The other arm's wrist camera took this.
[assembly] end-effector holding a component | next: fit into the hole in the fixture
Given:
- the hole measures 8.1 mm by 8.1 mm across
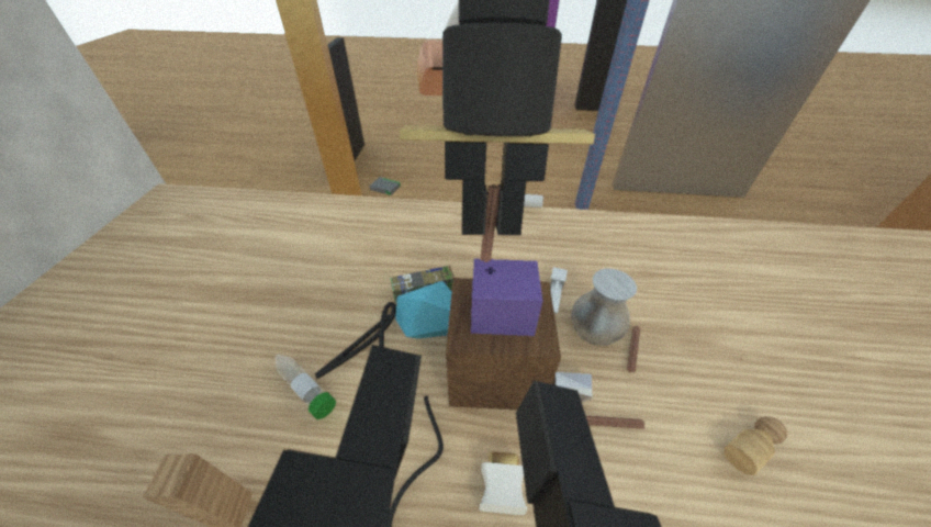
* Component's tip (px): x=485, y=259
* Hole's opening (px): x=490, y=270
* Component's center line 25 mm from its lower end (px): x=489, y=229
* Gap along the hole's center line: 10.6 mm
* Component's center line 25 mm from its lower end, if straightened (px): x=487, y=233
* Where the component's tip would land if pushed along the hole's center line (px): x=484, y=269
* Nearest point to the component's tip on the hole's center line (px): x=491, y=260
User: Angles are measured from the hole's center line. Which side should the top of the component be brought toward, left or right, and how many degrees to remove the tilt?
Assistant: Left, 3°
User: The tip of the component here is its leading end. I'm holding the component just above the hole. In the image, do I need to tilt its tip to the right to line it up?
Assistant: Yes
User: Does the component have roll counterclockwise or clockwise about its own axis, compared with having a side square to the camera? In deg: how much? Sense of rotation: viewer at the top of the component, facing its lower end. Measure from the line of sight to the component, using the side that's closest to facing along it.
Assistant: Unclear from this view: probably between 8 degrees clockwise and 28 degrees counterclockwise. I'd look again from closer, or from another side.
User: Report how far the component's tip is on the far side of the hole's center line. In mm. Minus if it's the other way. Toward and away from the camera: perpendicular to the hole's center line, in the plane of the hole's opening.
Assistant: +0.2
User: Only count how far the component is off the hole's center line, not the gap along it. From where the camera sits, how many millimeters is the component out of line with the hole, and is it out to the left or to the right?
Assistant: 4.1 mm, to the left
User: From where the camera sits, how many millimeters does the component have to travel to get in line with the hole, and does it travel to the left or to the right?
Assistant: 4.1 mm, to the right
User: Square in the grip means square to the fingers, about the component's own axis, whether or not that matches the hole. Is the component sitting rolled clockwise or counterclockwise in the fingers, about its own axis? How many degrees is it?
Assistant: Hard to tell from this view: probably between 17 degrees clockwise and 19 degrees counterclockwise. A closer look or another angle would help.
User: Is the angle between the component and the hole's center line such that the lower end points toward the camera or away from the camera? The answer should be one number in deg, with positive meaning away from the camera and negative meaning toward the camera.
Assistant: -11
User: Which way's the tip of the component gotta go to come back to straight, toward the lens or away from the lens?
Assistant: Away
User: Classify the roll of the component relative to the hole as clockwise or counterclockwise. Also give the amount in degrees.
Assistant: Hard to tell from this view: somewhere between 4 degrees clockwise and 32 degrees counterclockwise. I'd look again from closer, or from another side.
